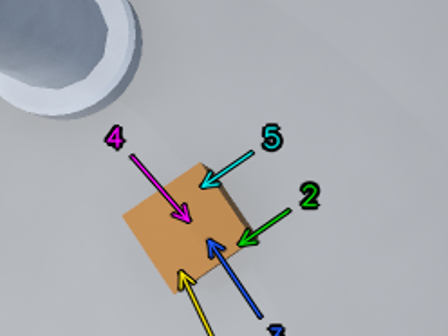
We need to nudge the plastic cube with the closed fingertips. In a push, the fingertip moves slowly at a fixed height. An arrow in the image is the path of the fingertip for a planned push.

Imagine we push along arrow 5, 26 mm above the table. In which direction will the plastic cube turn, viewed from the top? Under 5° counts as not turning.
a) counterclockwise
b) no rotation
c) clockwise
a
